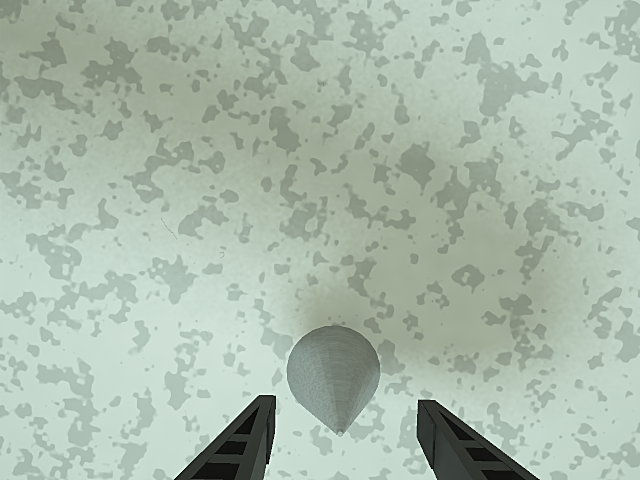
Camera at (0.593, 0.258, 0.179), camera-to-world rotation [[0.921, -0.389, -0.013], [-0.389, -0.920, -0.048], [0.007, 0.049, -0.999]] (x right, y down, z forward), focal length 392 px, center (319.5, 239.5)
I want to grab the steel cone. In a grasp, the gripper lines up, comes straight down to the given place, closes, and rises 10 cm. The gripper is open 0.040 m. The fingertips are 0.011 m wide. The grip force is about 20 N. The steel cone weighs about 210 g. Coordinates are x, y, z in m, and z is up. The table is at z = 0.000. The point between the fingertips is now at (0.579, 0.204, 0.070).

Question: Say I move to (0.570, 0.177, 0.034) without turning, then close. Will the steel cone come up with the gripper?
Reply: No.
